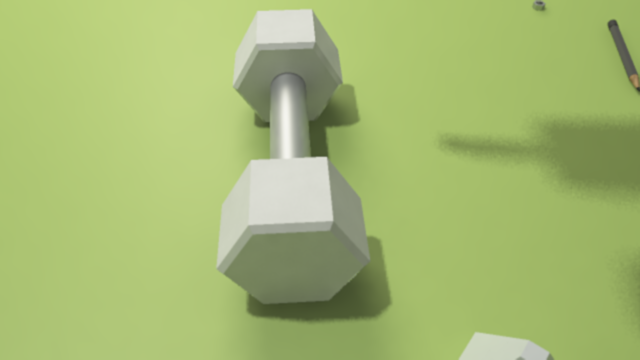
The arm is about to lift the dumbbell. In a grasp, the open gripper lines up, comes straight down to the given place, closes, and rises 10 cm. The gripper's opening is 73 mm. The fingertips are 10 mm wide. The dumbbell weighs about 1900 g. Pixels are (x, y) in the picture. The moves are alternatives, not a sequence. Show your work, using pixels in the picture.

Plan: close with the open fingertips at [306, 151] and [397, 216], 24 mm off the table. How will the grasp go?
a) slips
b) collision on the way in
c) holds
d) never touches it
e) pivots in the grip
Way in: a finger hits the dumbbell at [289, 125].
Answer: b

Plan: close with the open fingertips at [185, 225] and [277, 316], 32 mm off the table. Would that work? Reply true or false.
Way in: clear.
The fingers overlap it by 23 mm from their tips.
They meet a corner or a slope.
That's too steep for friction to hold.
Answer: false
